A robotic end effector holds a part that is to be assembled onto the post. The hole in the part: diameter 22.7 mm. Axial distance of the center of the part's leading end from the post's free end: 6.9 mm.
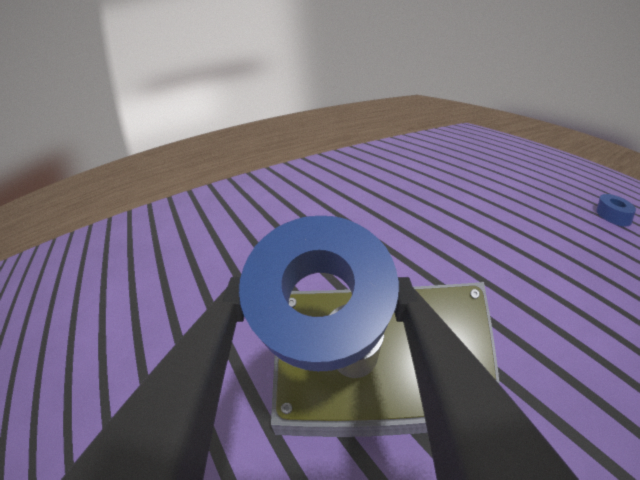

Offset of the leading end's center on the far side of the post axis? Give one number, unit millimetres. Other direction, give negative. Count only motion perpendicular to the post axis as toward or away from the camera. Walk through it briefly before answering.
Leading end at (320, 301), post at (353, 331)
Gap along the axis ≈ 6.9 mm
Pushed straight on, it lands at (322, 308)
Its miss has a component of 28.6 px farther from the camera
Scale that way ≈ 2.59 px/mm
Offset = 28.6 / 2.59 = 11.0 mm
Answer: 11.0
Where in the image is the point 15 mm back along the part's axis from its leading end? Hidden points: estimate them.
(318, 285)
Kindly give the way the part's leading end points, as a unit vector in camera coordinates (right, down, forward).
[0.05, 0.51, 0.86]
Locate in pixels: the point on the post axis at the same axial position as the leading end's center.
(353, 325)
